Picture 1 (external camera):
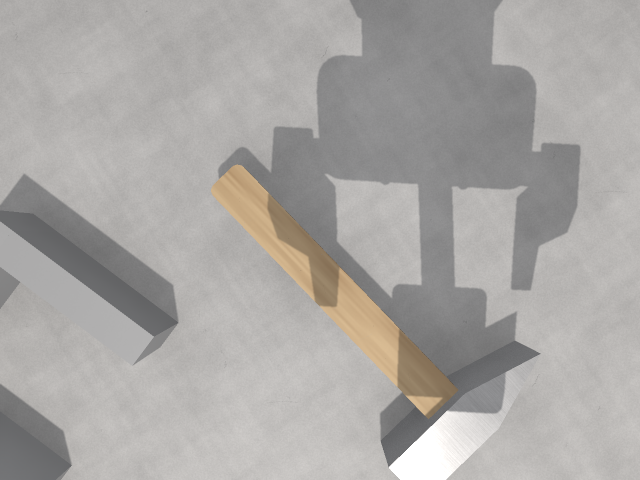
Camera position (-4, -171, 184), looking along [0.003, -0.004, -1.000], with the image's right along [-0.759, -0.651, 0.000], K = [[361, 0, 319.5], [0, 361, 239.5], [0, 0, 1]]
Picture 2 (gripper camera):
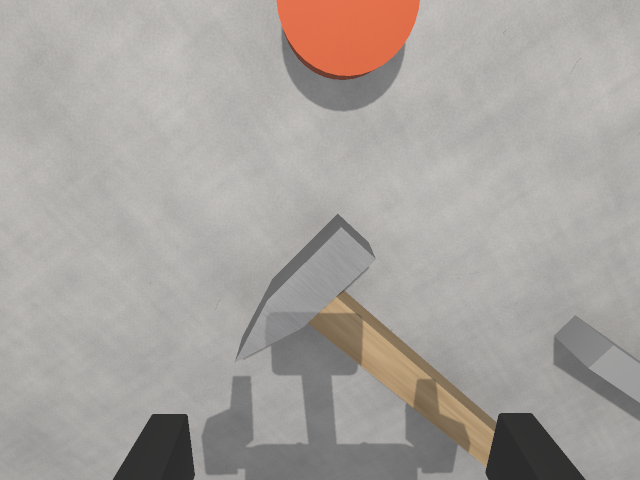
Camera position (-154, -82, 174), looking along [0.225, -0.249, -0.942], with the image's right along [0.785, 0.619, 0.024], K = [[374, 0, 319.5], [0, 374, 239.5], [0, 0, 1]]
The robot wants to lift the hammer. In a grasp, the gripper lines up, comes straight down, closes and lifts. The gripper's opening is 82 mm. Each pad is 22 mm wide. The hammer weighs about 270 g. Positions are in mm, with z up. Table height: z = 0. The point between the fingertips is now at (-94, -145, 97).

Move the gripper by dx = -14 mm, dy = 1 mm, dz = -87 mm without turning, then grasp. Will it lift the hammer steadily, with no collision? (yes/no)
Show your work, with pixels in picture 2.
Open fingertips: (221, 276) and (391, 278)
Their height above the table: 9 mm
Way in: clear.
The fingers overlap it by 12 mm from their tips.
Width at the pads: 43 mm
Once gripped, the pads press on it about 30° from head-on.
Weight: about 270 g
Center of mass: (318, 295), 8 mm horizontally from the middle of where it's gripped
The pads can hold that.
Answer: yes

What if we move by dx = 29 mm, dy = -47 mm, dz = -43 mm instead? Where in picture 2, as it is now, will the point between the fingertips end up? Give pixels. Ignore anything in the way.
(318, 457)

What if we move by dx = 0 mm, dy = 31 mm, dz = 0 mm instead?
(421, 370)

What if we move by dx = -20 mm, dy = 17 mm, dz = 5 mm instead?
(325, 383)
